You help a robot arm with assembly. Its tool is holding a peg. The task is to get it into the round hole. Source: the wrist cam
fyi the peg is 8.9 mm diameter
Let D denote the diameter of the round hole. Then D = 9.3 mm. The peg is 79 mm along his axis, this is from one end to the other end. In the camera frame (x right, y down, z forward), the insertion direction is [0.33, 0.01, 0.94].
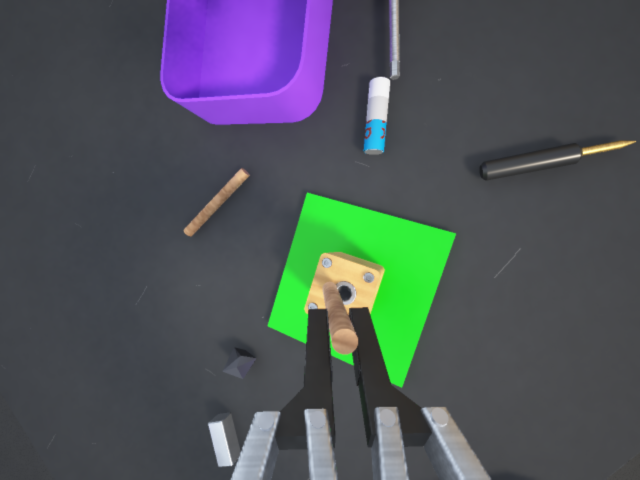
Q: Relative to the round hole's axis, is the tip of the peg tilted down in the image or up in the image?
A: Up
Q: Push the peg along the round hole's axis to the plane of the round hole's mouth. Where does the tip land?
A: [330, 288]
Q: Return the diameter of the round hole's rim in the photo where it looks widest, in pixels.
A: 16
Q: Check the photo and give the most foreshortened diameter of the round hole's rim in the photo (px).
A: 15
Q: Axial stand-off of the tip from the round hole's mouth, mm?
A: 1.6 mm
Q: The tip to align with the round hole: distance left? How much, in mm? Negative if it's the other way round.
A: -8.6
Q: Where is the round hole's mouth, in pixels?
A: [343, 293]
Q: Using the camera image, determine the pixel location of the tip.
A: [329, 288]
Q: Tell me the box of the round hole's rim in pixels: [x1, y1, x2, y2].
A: [336, 285, 351, 300]
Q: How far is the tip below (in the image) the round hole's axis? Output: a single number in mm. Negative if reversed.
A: -2.5
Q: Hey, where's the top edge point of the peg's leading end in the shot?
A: [329, 281]
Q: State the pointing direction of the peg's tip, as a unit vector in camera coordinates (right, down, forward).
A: [0.01, -0.07, 1.00]
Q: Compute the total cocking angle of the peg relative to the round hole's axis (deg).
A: 19
